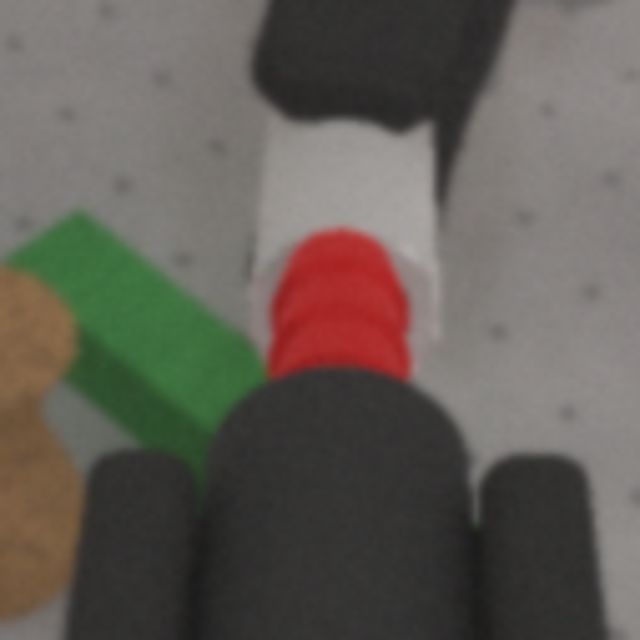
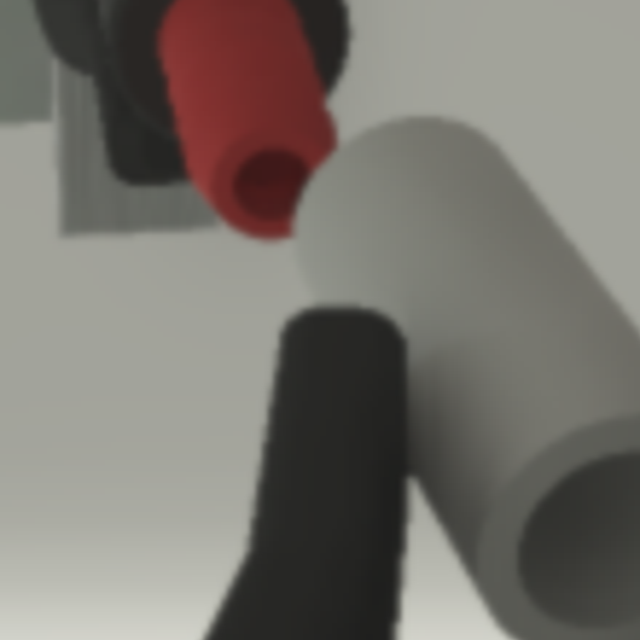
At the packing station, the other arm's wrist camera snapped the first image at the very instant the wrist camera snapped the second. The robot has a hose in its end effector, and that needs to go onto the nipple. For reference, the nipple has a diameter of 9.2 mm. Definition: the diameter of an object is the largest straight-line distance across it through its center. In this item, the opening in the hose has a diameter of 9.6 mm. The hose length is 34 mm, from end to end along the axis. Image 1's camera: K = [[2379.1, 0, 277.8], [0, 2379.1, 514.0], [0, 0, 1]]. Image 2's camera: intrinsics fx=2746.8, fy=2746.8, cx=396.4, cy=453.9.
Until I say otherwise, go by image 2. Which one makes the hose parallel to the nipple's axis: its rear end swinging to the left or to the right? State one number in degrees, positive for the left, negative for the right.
+6
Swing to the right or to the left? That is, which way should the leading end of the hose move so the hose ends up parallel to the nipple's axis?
right
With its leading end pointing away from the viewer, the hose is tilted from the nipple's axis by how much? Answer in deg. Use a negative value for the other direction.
-3
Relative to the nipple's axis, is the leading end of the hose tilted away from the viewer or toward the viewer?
toward
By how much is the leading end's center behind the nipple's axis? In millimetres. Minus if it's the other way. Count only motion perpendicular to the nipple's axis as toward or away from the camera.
+2.4
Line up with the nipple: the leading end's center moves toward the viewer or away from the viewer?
toward
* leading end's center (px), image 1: [343, 317]
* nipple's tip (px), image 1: [340, 274]
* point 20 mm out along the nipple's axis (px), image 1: [342, 130]
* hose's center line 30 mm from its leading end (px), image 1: [349, 156]
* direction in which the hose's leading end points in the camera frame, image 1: [-0.04, 0.51, -0.86]
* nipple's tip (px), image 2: [272, 184]
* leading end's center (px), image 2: [407, 224]
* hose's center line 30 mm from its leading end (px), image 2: [586, 496]
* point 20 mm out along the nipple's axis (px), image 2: [320, 346]
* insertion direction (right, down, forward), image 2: [-0.16, -0.50, 0.85]
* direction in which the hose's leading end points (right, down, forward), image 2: [-0.28, -0.50, 0.82]
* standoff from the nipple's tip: 5.6 mm
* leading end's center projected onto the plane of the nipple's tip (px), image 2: [391, 183]
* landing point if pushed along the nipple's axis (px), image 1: [343, 361]
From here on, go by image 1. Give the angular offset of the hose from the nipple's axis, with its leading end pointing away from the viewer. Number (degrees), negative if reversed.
-7
